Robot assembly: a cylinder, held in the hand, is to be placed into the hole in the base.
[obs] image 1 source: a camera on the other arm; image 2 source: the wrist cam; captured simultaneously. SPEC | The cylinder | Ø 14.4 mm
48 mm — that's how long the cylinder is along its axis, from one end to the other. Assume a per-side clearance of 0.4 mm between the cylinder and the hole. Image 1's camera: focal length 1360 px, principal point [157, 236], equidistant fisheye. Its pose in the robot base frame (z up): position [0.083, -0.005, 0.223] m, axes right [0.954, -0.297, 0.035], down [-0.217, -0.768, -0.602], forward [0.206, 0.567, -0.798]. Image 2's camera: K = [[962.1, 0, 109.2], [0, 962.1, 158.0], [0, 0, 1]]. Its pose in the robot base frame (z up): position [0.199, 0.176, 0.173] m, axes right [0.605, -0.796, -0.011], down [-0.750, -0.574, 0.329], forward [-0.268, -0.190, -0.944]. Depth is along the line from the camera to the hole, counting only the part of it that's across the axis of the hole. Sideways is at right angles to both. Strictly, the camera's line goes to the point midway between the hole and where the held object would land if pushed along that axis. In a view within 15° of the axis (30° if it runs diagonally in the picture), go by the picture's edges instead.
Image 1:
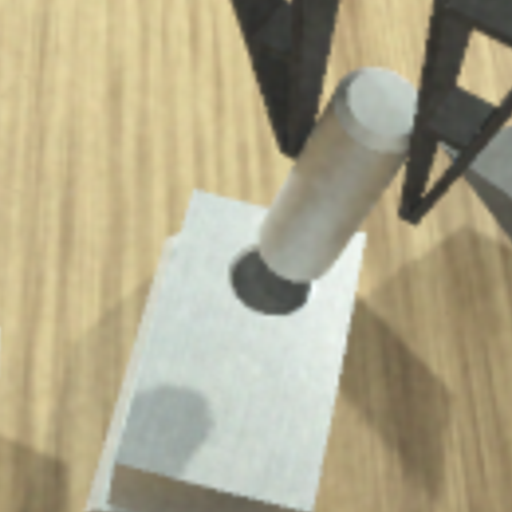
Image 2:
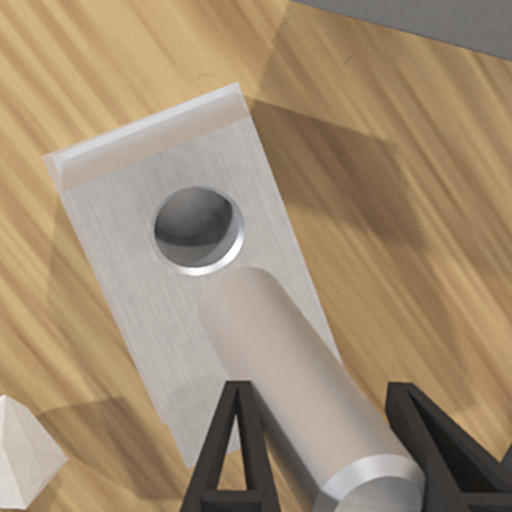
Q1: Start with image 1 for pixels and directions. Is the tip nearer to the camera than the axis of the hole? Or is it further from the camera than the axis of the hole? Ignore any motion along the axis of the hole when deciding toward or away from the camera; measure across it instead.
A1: nearer
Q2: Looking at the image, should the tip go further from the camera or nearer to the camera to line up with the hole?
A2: further
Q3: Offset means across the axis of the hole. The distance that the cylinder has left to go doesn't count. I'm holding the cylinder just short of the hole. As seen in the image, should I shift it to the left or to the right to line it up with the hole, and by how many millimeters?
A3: To the left, 2.2 mm
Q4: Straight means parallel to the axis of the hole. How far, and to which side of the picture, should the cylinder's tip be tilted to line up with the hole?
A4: 7.2° to the right
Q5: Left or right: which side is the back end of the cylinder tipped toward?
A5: Right
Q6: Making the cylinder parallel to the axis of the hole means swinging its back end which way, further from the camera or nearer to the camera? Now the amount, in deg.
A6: further, 7.5 degrees
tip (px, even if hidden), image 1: [295, 247]
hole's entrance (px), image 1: [272, 279]
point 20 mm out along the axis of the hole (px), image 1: [292, 214]
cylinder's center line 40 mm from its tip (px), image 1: [368, 129]
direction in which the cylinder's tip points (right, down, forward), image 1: [-0.18, 0.44, 0.88]
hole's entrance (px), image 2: [197, 230]
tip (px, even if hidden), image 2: [237, 302]
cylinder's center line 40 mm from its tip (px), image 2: [347, 470]
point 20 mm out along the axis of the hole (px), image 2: [215, 279]
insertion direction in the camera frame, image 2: [-0.06, -0.30, 0.95]
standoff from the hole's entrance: 18.6 mm
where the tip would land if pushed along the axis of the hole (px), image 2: [218, 255]
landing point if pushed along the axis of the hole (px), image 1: [276, 306]
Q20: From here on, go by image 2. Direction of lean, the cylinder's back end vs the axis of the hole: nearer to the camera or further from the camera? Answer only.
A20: further
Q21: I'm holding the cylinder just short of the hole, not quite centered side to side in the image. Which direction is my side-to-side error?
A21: Rightward.
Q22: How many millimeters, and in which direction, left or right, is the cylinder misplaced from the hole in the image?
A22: 1.8 mm, right
